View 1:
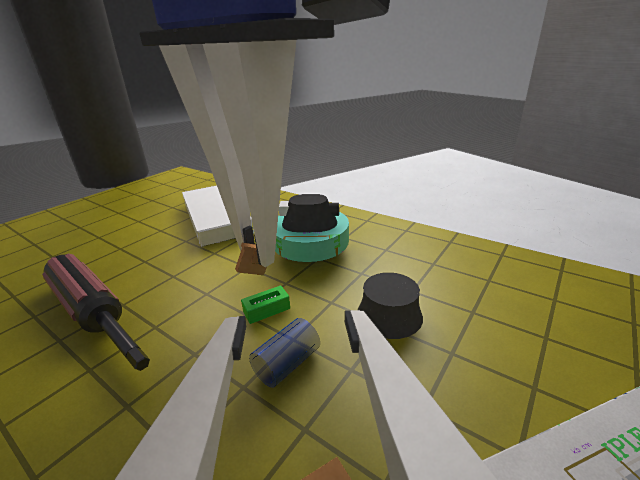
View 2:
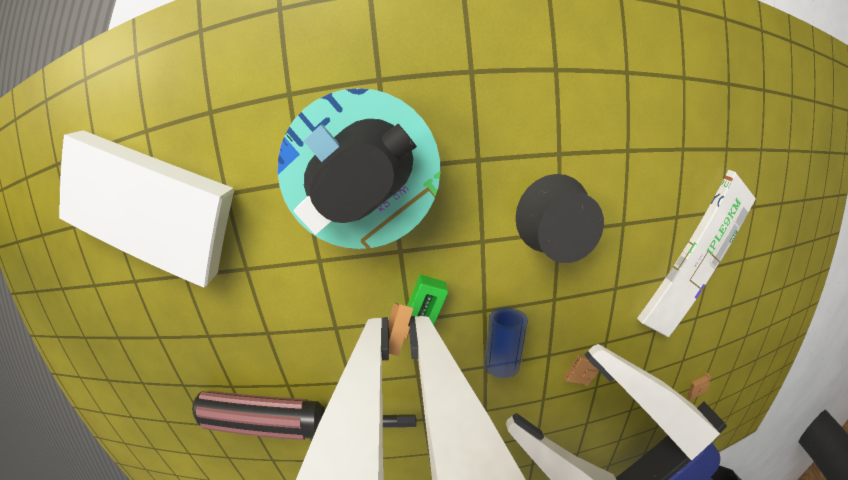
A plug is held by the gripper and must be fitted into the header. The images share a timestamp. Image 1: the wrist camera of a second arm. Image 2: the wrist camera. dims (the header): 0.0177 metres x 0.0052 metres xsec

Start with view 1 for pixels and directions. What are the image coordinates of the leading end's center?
(249, 272)
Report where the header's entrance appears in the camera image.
(265, 297)
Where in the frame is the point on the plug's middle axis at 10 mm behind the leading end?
(254, 257)
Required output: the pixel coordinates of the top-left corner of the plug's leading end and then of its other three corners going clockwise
(234, 268), (261, 272), (264, 275), (236, 272)
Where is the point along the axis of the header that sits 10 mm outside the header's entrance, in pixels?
(262, 283)
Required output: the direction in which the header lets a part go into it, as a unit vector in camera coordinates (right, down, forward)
[0.05, 0.87, 0.49]
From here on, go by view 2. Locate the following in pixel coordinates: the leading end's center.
(393, 323)
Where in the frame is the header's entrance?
(424, 312)
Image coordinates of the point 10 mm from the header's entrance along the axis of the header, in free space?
(426, 325)
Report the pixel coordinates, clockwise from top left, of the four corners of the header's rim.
(426, 293), (437, 296), (423, 329), (412, 326)
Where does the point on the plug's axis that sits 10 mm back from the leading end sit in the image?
(396, 327)
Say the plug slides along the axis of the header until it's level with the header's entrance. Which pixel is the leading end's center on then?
(393, 309)
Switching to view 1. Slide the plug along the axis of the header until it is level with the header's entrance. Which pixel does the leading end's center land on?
(252, 287)
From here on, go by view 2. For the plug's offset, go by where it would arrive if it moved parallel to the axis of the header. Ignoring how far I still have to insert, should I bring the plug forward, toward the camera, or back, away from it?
I should bring it back.
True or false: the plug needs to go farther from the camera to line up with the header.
True
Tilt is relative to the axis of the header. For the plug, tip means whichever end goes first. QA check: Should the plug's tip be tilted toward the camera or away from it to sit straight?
The tip should be tilted 25° toward the camera.
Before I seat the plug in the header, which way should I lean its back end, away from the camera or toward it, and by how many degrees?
Away from the camera, by 25 degrees.
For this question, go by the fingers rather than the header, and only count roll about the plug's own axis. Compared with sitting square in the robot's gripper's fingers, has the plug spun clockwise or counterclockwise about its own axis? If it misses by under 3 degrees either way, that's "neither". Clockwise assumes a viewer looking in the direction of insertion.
Clockwise
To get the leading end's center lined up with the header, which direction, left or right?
Right
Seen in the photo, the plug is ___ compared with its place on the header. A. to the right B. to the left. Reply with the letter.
B
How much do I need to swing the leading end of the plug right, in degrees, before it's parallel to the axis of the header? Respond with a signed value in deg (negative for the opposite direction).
10
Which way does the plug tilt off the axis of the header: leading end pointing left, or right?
Left
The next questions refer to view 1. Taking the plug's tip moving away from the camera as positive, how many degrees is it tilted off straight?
-8°
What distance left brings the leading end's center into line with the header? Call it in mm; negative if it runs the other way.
-6.3
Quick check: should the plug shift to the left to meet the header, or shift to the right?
It should shift to the right.
